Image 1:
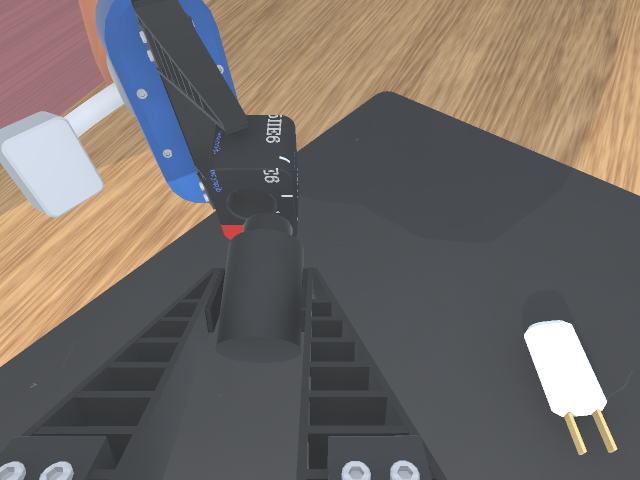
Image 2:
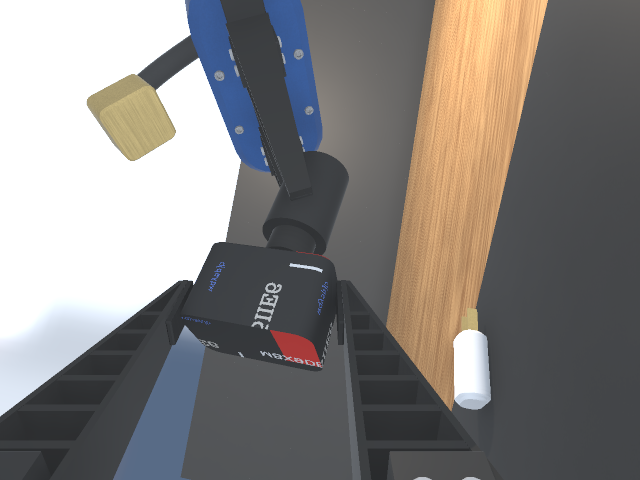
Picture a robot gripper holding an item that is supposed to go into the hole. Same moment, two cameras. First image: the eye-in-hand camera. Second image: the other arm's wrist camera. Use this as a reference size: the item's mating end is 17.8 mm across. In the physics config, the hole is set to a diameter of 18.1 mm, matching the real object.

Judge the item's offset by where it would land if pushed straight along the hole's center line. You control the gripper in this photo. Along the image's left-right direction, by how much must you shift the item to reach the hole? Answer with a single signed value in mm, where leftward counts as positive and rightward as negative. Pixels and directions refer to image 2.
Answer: +4.0 mm
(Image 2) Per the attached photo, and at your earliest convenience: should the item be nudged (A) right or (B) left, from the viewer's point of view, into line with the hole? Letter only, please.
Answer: B
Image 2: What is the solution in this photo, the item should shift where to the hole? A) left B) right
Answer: A
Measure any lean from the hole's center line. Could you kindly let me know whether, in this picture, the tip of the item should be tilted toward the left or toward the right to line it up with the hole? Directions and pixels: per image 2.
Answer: The tip should be tilted toward the right.
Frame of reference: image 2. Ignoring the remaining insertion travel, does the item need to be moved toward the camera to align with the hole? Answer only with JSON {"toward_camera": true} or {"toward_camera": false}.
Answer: {"toward_camera": true}
